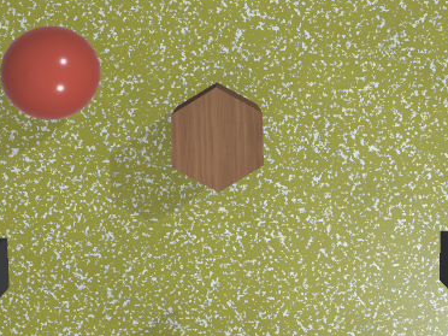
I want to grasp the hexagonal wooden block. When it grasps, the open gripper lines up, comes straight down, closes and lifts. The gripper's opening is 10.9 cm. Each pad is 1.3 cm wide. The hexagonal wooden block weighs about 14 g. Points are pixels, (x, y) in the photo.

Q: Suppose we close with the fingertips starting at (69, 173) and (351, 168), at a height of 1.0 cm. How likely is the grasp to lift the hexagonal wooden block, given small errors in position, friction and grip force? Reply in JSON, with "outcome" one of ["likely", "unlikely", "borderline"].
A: {"outcome": "borderline"}
